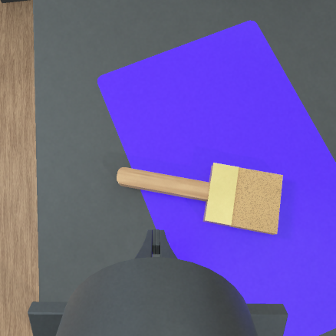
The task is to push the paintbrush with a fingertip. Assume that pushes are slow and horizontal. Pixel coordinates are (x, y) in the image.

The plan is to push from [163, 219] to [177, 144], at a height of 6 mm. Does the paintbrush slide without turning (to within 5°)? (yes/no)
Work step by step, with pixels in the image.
In the image, it goes mostly up.
The center of mass is at [215, 193].
The push's line passes left of the center of mass.
Pushing up, left of the center of mass, turns it clockwise.
Answer: no
